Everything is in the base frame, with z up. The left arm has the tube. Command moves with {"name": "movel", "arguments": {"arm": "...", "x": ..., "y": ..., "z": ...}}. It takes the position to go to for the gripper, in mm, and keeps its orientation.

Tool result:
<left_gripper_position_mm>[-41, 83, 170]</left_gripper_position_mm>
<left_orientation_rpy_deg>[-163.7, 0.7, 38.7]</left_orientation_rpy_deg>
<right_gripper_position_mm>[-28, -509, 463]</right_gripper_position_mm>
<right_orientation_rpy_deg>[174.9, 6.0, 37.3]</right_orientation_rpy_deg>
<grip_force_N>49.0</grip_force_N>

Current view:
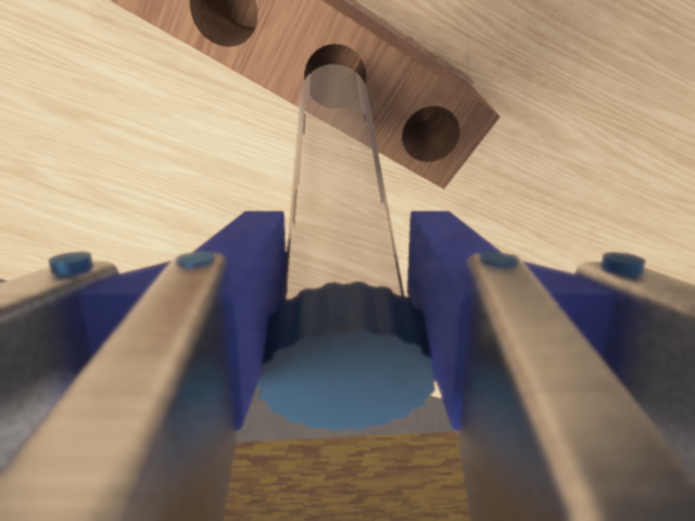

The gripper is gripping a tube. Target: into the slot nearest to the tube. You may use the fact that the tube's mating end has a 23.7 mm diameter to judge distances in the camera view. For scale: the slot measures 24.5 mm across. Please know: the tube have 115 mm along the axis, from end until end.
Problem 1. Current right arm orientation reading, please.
[174.9, 6.0, 37.3]
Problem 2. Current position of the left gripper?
[-41, 83, 170]
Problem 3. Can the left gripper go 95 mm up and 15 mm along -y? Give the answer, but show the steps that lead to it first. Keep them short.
Now at [-41, 83, 170]
Move by [0, -15, 95]
x: -41 + 0 = -41
y: 83 - 15 = 68
z: 170 + 95 = 265
Answer: {"name": "movel", "arguments": {"arm": "left", "x": -41, "y": 68, "z": 265}}
